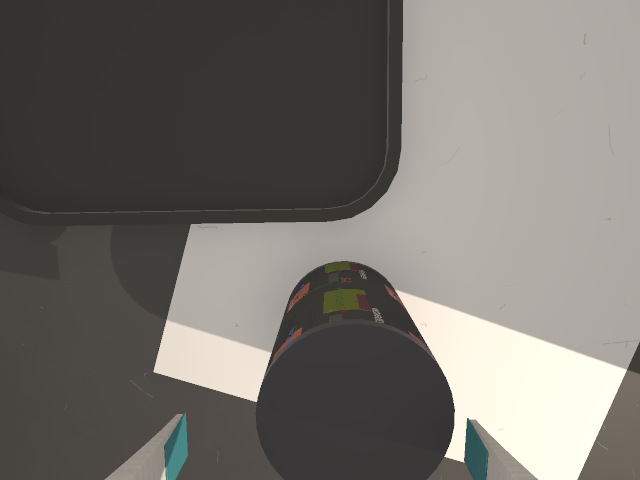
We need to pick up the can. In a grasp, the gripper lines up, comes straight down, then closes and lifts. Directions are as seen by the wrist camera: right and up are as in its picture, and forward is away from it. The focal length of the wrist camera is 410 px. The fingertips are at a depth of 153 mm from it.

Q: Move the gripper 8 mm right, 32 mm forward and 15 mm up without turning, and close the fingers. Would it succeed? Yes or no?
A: Yes

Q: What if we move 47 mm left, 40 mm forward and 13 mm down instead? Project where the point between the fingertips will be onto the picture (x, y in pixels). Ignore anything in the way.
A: (223, 424)

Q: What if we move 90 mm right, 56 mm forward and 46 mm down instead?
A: (499, 475)

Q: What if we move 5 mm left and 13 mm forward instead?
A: (313, 421)

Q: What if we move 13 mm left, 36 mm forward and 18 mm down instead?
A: (295, 438)

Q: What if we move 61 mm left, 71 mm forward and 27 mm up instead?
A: (212, 325)

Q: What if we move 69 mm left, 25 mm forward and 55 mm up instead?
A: (164, 282)
